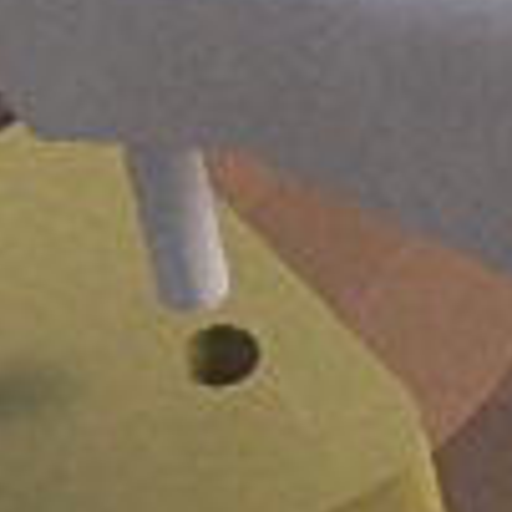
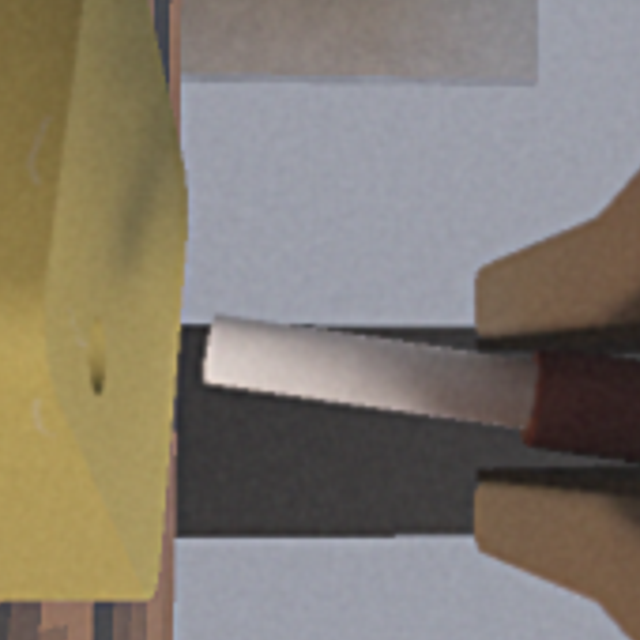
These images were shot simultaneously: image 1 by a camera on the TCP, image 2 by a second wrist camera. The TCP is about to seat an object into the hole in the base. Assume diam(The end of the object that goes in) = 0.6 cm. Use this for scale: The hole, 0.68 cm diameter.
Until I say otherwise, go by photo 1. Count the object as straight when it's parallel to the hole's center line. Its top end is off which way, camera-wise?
Away from the camera.

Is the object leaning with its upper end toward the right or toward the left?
Its upper end is leaning toward the right.

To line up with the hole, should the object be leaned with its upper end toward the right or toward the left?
Its upper end should be leaned toward the left.

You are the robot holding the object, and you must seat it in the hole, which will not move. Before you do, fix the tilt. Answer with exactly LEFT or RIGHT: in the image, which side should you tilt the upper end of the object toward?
LEFT
